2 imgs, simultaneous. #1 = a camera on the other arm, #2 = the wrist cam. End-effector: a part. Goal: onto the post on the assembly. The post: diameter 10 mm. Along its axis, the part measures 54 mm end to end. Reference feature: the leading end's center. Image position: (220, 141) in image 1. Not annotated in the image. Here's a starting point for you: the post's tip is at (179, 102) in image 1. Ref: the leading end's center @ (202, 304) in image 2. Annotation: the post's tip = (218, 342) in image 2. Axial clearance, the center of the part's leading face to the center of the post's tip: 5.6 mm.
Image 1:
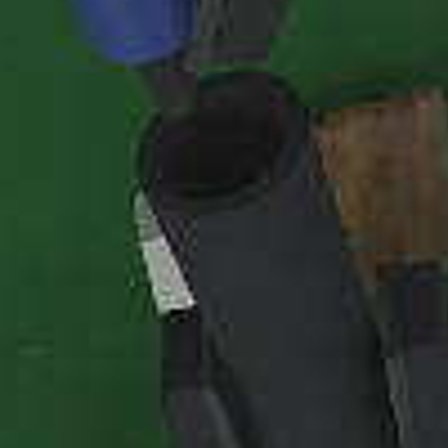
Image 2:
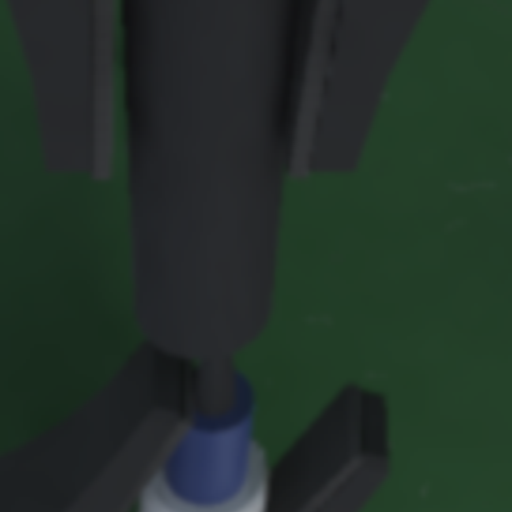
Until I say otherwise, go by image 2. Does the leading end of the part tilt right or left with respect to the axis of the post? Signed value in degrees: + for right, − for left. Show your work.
Leading end at (202, 304)
30 mm back along its center line: (208, 61)
If it were straight, that would be at (224, 63)
The difference has a component of 15.7 px left
At about 12.46 px/mm, that's 15.7 / 12.46 = 1.3 mm
Its tail end leans asin(1.3 / 30) = 2° that way, so its leading end points right
Answer: 2
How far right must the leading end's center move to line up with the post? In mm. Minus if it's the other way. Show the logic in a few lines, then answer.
Leading end at (202, 304), post at (218, 342)
Gap along the axis ≈ 5.6 mm
Pushed straight on, it lands at (199, 339)
Its miss has a component of 19.0 px left
Scale that way ≈ 9.75 px/mm
Offset = 19.0 / 9.75 = 1.9 mm
Answer: 1.9
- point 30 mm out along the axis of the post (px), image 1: (255, 326)
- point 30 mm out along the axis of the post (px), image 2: (242, 119)
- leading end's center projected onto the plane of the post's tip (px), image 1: (204, 92)
